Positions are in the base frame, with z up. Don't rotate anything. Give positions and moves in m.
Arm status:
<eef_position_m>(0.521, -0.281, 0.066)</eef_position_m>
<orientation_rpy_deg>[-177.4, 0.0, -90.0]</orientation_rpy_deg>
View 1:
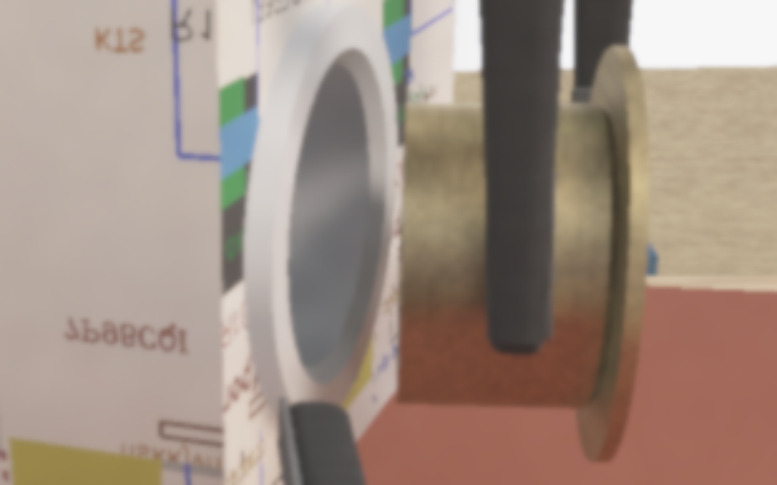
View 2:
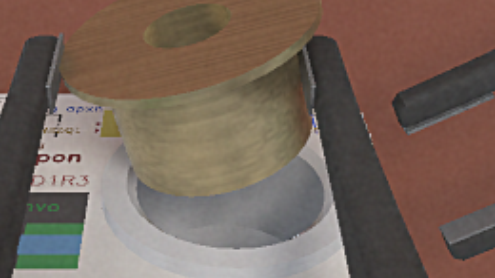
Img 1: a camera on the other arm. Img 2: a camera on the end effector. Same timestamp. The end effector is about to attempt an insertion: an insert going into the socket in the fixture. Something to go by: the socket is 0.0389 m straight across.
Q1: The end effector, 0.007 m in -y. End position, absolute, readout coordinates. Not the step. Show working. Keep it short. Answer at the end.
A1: Now at (0.521, -0.281, 0.066)
Move by (0.000, -0.007, 0.000)
x: 0.521 + 0.000 = 0.521
y: -0.281 - 0.007 = -0.288
z: 0.066 + 0.000 = 0.066
Final answer: (0.521, -0.288, 0.066)
